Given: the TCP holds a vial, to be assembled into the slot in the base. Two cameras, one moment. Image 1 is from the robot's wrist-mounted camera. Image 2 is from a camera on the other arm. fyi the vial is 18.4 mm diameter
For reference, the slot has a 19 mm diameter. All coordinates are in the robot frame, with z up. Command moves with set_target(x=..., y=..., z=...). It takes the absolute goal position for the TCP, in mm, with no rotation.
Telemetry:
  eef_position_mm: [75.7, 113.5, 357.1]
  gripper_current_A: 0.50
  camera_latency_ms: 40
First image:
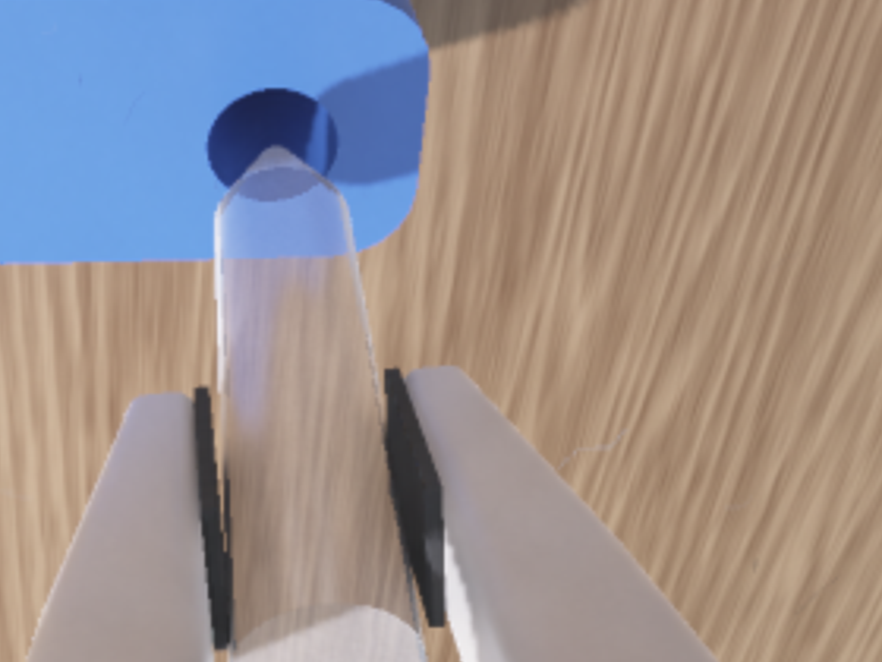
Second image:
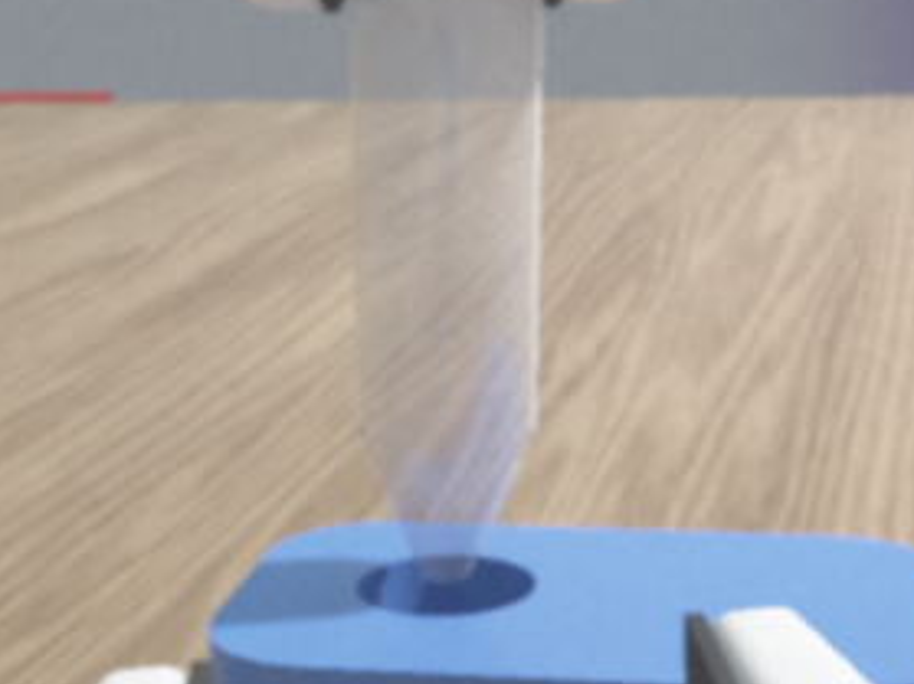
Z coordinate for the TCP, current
357.1
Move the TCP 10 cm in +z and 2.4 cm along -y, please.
set_target(x=75.7, y=89.5, z=457.1)
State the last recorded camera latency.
40 ms
